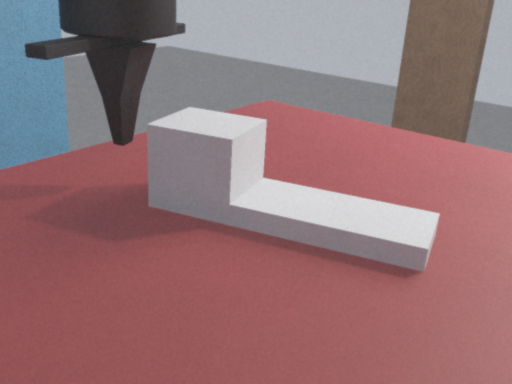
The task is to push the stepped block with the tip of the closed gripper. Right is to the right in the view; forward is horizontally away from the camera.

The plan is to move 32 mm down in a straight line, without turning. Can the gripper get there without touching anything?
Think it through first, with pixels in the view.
Path of the gripper's tip: (123, 143) to (124, 195)
Height above the table: 26 mm to -6 mm
After 26 mm, a finger hits the table at (131, 184).
Answer: No
